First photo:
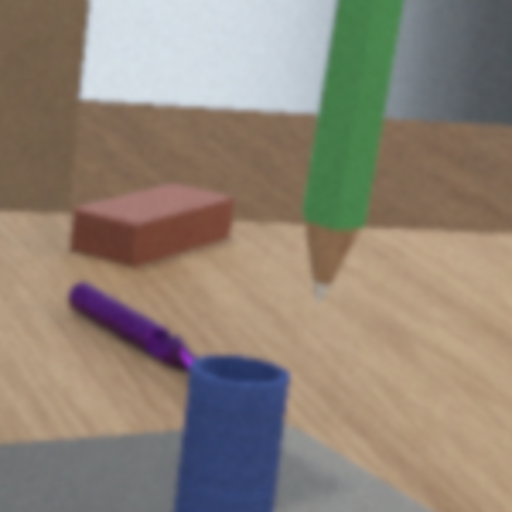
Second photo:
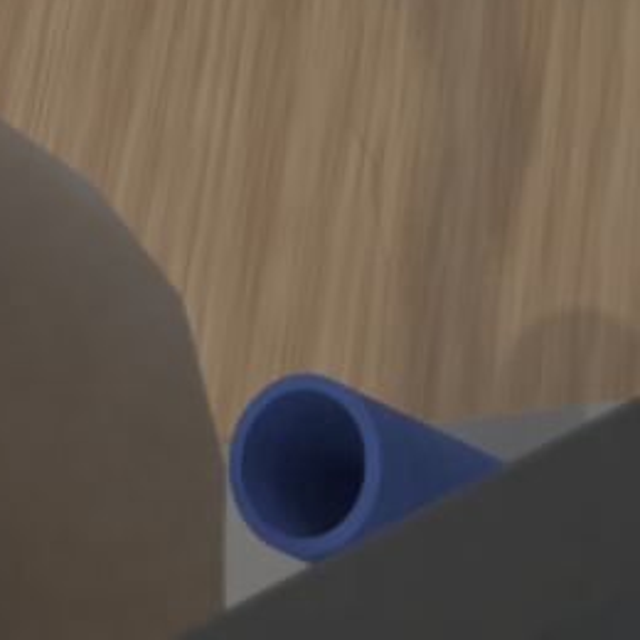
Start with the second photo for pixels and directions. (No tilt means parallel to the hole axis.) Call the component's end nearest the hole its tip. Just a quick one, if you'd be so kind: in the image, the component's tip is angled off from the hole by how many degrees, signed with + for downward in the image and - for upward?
+8°

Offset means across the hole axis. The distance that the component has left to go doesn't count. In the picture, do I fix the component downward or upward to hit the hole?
Fix it downward in the picture.

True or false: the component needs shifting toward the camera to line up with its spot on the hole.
True

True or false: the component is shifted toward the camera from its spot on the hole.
False

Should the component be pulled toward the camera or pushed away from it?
pulled
